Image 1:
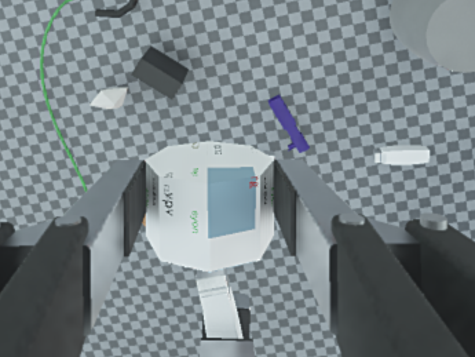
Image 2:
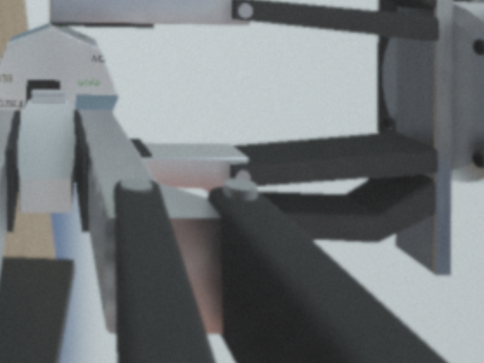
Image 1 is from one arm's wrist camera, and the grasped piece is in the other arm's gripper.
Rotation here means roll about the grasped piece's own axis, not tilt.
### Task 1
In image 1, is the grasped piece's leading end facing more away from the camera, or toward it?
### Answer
Toward
